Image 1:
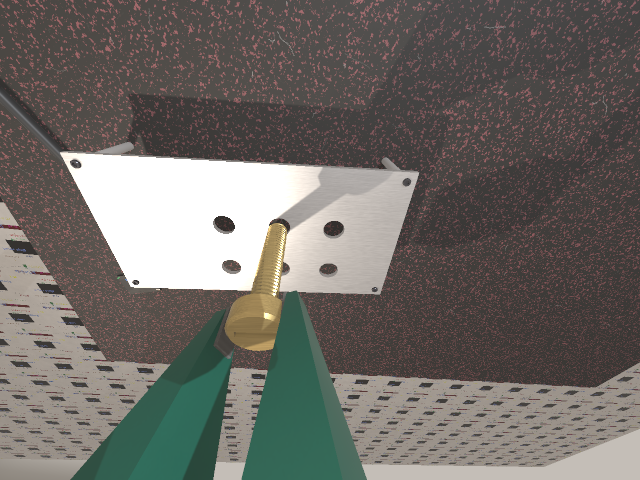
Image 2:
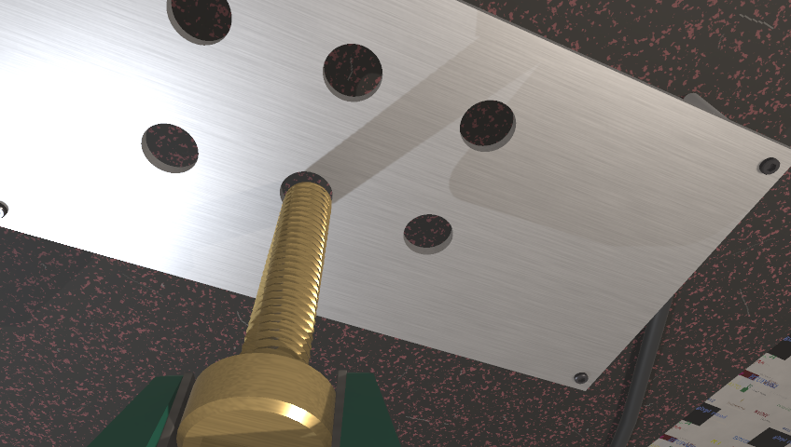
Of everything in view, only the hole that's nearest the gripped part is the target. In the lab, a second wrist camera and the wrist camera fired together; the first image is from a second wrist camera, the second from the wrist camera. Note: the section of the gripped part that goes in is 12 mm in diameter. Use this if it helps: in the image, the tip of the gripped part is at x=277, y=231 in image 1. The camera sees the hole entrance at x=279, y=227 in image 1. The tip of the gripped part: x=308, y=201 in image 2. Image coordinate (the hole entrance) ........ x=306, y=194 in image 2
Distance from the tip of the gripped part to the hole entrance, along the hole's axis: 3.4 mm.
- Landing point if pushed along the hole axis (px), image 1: x=278, y=228
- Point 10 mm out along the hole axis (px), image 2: x=301, y=216
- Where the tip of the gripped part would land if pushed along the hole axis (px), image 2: x=309, y=194
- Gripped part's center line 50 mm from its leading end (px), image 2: x=276, y=354
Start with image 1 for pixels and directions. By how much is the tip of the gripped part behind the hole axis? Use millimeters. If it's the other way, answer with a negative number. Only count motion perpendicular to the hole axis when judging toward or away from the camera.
0.5
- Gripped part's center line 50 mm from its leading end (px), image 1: x=264, y=293
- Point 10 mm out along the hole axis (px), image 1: x=277, y=236
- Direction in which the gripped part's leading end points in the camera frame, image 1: [-0.02, -0.55, 0.83]
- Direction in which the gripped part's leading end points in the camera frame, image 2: [-0.02, -0.55, 0.83]
